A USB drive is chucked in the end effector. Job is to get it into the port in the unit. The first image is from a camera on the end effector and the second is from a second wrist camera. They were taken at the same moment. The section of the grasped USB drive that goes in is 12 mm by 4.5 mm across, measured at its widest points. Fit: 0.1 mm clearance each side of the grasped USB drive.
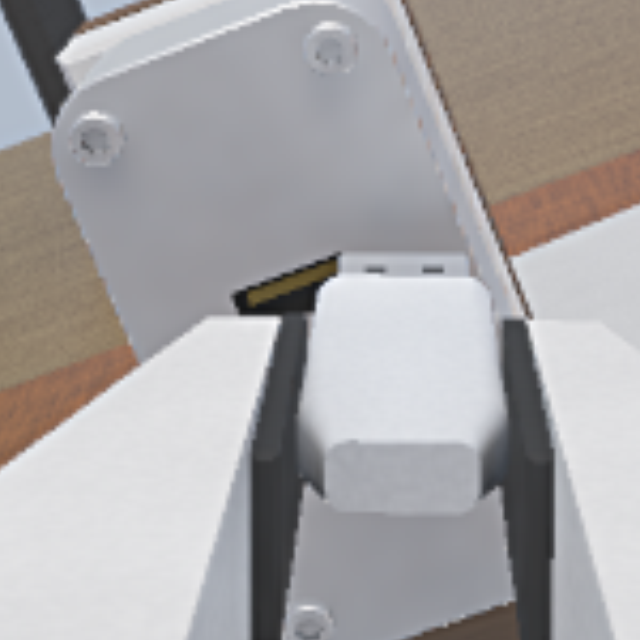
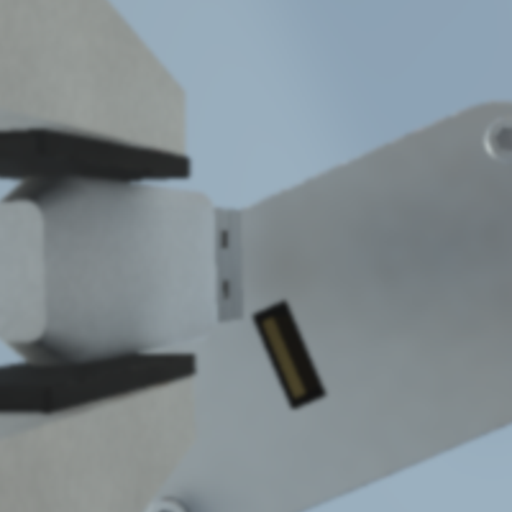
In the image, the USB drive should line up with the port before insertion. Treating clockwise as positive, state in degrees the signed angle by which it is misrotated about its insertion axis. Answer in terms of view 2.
+21.7°

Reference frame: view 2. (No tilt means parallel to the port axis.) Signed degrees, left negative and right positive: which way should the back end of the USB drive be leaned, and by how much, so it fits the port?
+3.3°

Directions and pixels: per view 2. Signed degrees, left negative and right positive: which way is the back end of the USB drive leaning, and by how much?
-3.3°

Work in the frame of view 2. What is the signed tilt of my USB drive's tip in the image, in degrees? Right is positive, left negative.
3.3°

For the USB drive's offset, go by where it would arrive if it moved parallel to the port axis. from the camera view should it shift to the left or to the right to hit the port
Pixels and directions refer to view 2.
to the right

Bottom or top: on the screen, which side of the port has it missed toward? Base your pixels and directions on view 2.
top
